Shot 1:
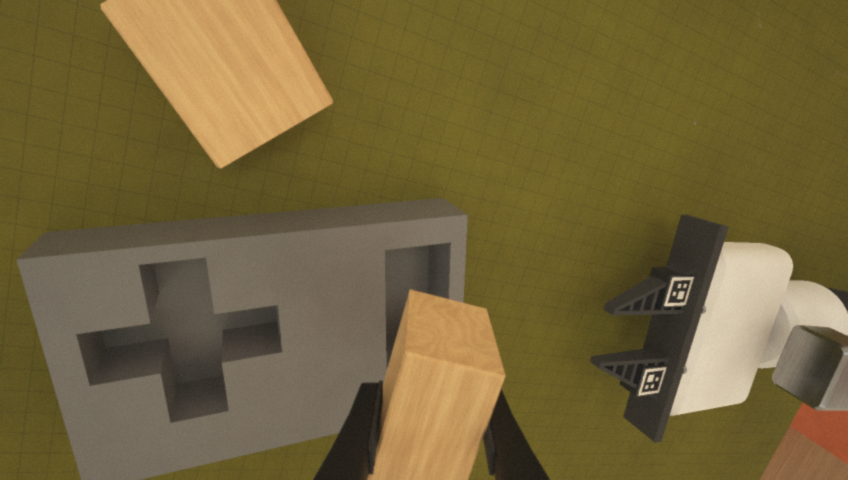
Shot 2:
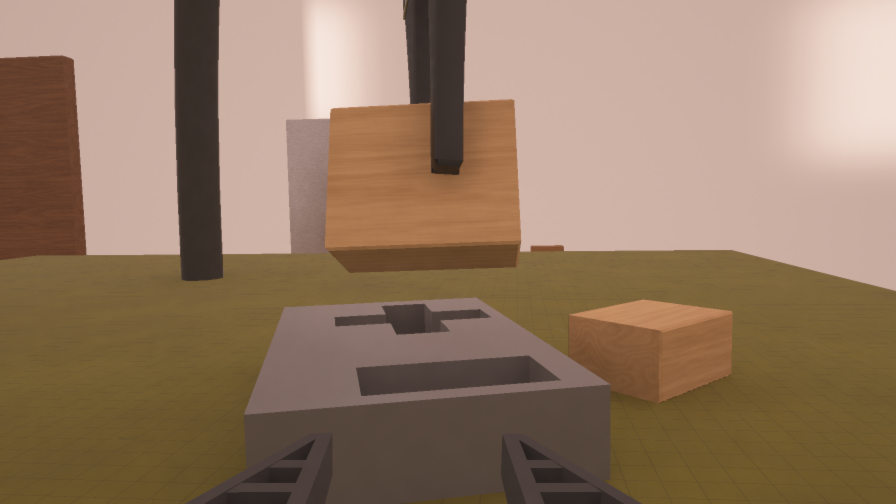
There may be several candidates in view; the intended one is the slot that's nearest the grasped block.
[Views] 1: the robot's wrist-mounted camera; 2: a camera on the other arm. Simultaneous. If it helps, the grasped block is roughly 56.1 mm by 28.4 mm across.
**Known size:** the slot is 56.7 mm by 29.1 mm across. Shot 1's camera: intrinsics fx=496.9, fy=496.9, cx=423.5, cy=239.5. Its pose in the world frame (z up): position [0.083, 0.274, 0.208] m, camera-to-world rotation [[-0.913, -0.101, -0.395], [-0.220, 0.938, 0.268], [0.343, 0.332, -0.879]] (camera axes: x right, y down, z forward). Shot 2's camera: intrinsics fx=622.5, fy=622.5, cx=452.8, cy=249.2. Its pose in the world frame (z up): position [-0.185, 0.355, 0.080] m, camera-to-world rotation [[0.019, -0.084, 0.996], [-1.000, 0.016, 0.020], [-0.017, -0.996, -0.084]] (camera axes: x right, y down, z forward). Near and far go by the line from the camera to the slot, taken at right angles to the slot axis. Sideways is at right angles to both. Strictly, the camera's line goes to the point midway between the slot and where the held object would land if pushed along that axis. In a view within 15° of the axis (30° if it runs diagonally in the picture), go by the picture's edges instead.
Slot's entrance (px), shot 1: [417, 307]
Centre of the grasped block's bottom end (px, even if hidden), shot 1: [427, 365]
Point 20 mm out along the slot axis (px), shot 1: [434, 329]
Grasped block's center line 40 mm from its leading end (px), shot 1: [428, 435]
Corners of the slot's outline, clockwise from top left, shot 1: [384, 250], [450, 242], [446, 356], [386, 368]
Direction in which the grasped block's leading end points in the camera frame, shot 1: [0.00, -0.28, 0.96]
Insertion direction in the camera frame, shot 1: [-0.34, -0.33, 0.88]
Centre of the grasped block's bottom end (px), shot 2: [427, 259]
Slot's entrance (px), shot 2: [453, 373]
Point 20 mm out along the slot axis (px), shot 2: [452, 307]
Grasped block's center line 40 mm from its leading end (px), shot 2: [426, 139]
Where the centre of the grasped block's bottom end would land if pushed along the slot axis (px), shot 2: [429, 368]
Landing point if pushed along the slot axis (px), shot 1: [400, 322]
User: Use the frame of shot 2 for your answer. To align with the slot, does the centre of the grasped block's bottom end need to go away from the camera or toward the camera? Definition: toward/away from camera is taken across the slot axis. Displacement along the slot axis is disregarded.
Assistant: Toward
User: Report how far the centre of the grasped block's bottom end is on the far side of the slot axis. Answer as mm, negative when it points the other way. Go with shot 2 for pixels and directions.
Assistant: 7
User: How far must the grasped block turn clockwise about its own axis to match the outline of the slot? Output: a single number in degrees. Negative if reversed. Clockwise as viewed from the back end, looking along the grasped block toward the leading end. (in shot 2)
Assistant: -15
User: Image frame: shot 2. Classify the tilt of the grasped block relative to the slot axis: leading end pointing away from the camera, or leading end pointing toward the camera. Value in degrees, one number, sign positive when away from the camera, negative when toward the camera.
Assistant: -21
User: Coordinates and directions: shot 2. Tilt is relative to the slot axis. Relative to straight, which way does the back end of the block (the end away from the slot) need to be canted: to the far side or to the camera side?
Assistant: Camera side
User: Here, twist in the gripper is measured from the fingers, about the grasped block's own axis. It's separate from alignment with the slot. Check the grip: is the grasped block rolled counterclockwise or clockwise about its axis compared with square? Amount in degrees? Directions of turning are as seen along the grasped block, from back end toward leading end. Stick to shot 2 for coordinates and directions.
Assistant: Clockwise, 15°
